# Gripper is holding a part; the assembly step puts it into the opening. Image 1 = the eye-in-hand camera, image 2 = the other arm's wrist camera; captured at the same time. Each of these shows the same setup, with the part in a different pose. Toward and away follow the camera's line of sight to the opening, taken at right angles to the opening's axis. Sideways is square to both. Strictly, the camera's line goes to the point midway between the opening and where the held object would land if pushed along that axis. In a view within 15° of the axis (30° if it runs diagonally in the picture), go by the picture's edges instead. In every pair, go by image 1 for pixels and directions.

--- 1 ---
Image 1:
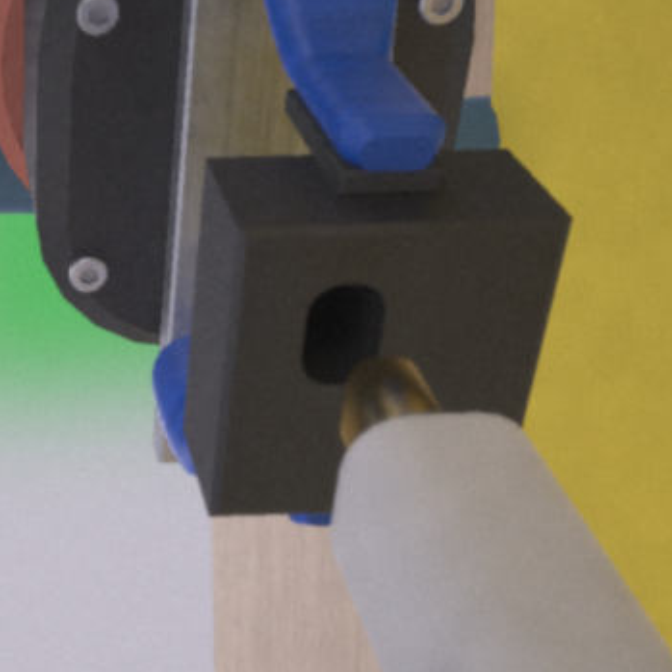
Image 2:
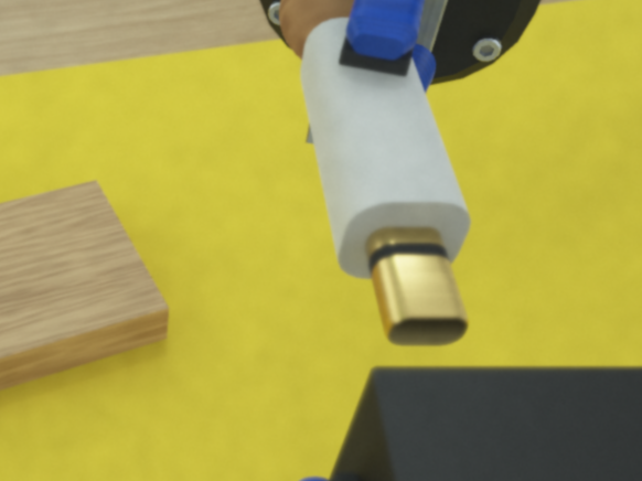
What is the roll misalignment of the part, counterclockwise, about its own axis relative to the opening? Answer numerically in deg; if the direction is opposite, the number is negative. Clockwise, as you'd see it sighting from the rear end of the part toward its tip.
0

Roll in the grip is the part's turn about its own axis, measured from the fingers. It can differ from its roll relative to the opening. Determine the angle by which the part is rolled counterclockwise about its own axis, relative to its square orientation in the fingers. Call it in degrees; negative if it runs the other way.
0

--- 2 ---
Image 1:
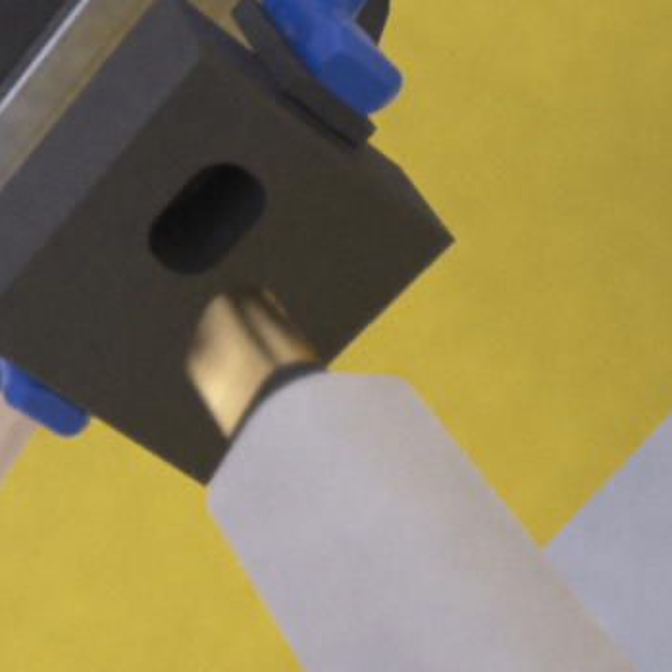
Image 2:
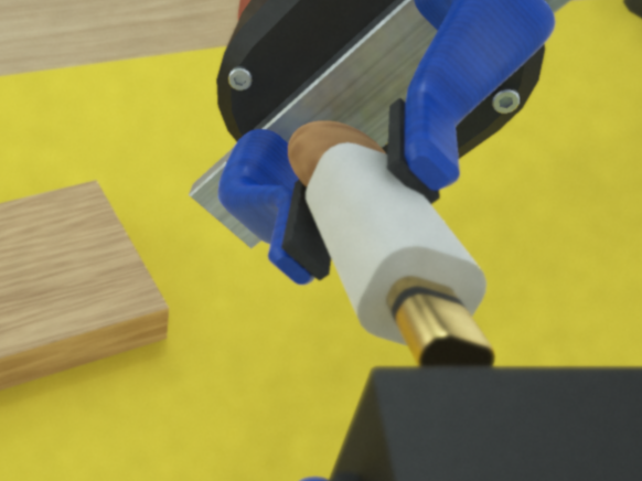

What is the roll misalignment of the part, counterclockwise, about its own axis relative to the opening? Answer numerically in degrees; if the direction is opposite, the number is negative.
19

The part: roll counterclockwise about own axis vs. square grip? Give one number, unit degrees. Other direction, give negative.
-21

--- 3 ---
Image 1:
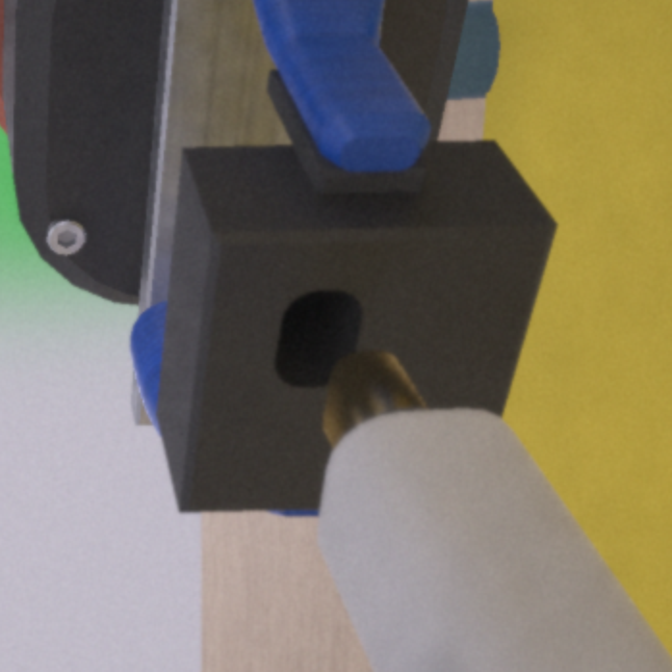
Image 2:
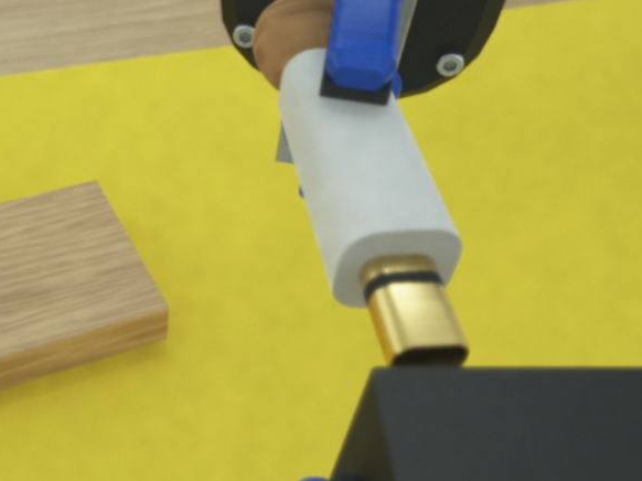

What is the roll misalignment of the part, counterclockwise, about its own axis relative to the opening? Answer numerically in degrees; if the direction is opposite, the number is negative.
0

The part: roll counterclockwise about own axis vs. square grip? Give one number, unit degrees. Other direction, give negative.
0
